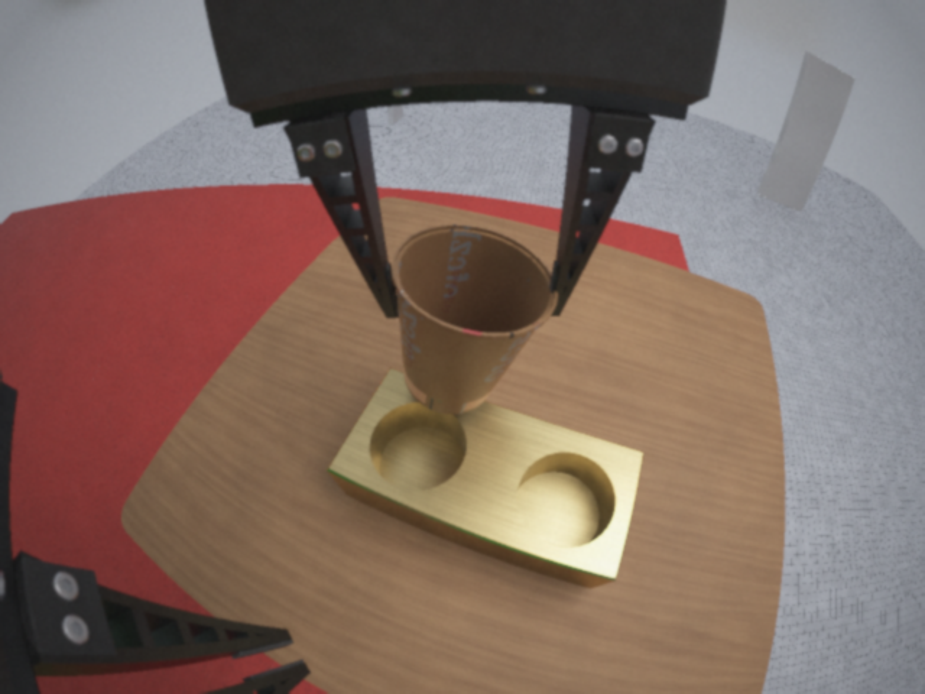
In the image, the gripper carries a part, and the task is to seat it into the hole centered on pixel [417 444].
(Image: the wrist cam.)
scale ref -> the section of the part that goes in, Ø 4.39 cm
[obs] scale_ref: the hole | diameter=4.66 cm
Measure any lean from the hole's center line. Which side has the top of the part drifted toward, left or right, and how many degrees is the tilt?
Right, 10.9°
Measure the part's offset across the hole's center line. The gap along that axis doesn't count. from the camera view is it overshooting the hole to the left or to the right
to the right
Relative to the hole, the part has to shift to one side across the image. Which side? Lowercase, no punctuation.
left
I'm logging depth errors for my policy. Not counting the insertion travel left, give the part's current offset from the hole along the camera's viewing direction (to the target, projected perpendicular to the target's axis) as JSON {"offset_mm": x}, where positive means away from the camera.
{"offset_mm": 30.7}
